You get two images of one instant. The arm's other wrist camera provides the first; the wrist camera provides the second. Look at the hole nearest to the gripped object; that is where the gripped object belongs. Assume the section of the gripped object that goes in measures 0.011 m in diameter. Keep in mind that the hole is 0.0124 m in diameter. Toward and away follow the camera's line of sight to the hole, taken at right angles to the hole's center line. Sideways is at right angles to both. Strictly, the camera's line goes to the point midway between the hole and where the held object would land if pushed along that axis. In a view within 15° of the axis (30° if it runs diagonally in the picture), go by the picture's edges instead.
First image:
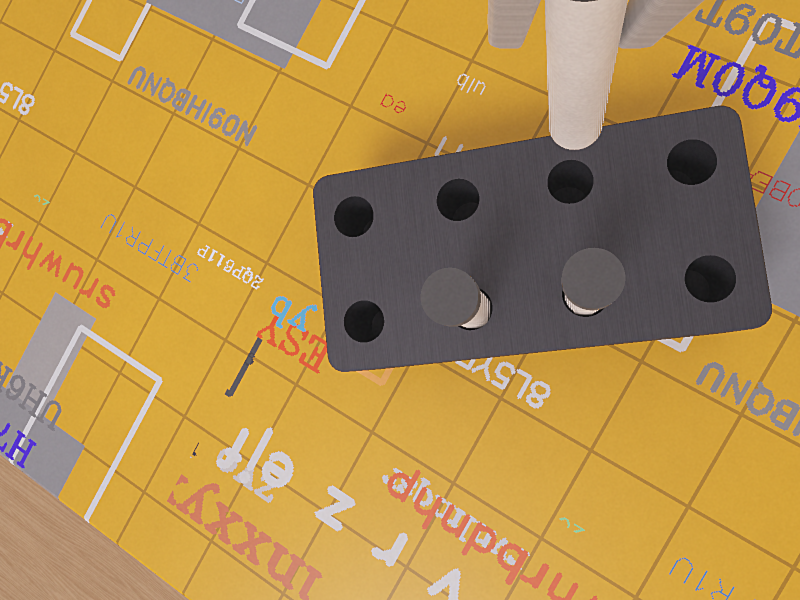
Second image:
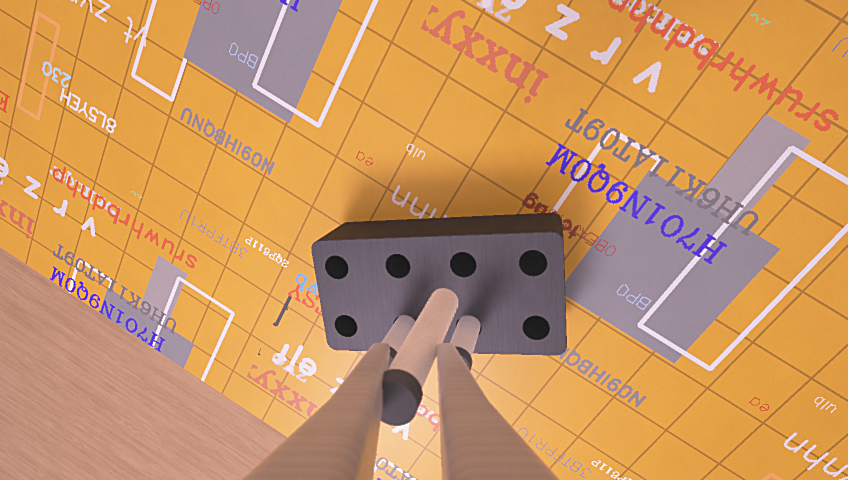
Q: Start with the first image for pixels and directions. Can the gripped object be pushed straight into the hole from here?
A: Yes. It's lined up and straight, so guide it straight in.
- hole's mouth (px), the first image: x=570, y=181
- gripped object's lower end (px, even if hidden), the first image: x=575, y=125
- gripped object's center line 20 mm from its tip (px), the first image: x=578, y=87
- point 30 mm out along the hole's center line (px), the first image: x=573, y=147
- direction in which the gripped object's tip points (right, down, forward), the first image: [0.23, 0.08, 0.97]
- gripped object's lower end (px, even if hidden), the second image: x=444, y=300
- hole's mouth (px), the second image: x=463, y=264
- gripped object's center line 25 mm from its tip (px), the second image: x=429, y=329
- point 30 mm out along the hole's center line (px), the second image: x=450, y=288
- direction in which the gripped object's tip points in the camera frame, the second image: [0.23, -0.28, 0.93]
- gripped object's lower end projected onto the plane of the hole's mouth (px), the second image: x=463, y=263
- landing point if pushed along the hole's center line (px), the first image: x=570, y=179
